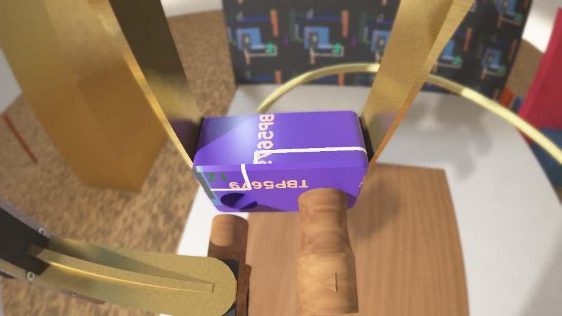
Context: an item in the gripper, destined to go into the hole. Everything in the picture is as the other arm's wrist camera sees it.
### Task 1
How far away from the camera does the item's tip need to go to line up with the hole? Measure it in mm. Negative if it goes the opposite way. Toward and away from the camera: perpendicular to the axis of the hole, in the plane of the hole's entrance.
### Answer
-3.0

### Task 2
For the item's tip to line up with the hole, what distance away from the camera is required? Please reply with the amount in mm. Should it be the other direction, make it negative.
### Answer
-3.0

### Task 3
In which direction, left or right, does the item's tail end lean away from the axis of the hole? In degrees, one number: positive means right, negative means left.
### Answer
-1

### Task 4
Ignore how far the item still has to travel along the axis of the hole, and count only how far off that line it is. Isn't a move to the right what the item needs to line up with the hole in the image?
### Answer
Yes

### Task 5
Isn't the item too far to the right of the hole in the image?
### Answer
No

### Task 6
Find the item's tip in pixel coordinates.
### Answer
(230, 221)

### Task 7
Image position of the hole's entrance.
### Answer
(239, 201)

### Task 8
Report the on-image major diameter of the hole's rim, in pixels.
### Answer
37 px

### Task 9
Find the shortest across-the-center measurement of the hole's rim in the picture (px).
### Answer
16 px

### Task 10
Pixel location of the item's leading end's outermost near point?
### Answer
(231, 214)

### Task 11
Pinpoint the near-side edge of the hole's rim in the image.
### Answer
(240, 193)

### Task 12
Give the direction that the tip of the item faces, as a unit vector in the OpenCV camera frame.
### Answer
[0.03, -0.80, 0.59]

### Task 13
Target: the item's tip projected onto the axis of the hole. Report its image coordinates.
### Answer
(237, 219)

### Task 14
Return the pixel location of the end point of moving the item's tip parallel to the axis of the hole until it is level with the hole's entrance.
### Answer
(232, 204)

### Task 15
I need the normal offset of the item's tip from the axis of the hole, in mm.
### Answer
4.2 mm

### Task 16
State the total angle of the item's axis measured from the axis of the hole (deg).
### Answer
1°
